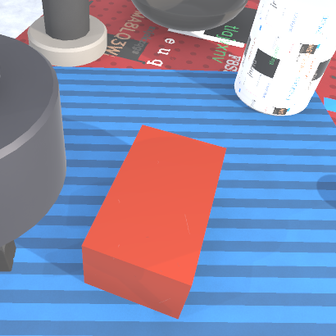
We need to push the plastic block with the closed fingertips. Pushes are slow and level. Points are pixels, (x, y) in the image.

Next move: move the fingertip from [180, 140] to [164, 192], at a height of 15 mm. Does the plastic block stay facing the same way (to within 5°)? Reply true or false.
true
